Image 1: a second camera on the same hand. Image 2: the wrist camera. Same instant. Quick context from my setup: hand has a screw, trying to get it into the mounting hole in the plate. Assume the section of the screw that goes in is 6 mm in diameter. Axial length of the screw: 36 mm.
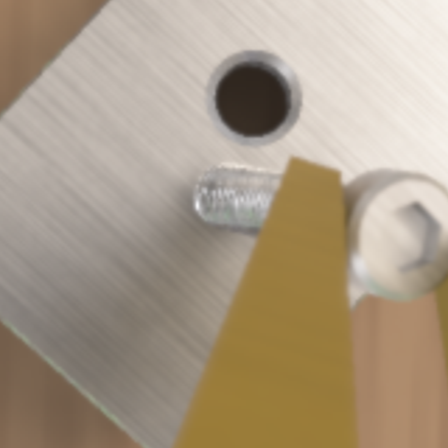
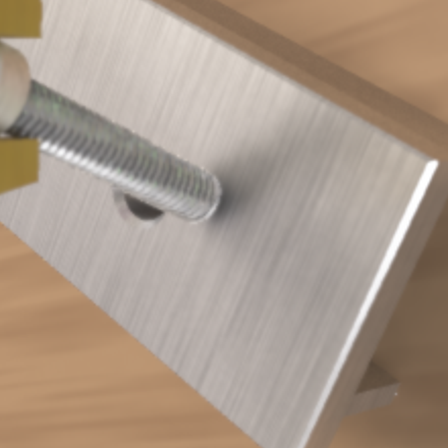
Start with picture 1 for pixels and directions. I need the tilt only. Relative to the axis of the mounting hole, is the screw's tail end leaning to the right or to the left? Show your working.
Leading end at (223, 195)
30 mm back along its center line: (372, 228)
If it were straight, that would be at (244, 179)
The difference has a component of 129.7 px to the right
At about 13.54 px/mm, that's 129.7 / 13.54 = 9.6 mm
Its tail end leans asin(9.6 / 30) = 19° that way, so its leading end points to the left
So: Right

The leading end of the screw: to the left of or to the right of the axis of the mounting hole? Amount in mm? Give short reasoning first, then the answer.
Leading end at (223, 195), mounting hole at (254, 98)
Gap along the axis ≈ 1.1 mm
Pushed straight in, it lands at (223, 195)
Its miss has a component of 30.8 px to the left
Scale that way ≈ 10.94 px/mm
Offset = 30.8 / 10.94 = 2.8 mm
So: Left, 2.8 mm

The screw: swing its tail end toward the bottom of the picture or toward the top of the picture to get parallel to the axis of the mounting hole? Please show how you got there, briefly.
Leading end at (223, 195)
30 mm back along its center line: (372, 228)
If it were straight, that would be at (244, 179)
The difference has a component of 47.8 px toward the bottom of the picture
At about 13.6 px/mm, that's 47.8 / 13.6 = 3.5 mm
Its tail end leans asin(3.5 / 30) = 7° that way, so its leading end points toward the top of the picture
So: Up

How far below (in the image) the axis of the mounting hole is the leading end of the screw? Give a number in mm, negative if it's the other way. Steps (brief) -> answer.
Leading end at (223, 195), mounting hole at (254, 98)
Gap along the axis ≈ 1.1 mm
Pushed straight in, it lands at (223, 195)
Its miss has a component of 97.8 px toward the bottom of the picture
Scale that way ≈ 10.92 px/mm
Offset = 97.8 / 10.92 = 9.0 mm
So: +9.0
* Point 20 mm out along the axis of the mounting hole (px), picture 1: (271, 74)
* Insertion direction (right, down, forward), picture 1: [-0.11, 0.04, 0.99]
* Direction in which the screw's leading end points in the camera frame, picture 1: [-0.42, -0.08, 0.90]
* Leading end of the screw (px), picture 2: (199, 197)
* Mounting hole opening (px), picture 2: (140, 189)
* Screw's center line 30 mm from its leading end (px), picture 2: (6, 100)
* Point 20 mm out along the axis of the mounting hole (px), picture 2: (9, 197)
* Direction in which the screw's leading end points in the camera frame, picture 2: [0.71, 0.35, 0.61]
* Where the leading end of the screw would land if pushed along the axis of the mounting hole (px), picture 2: (205, 197)
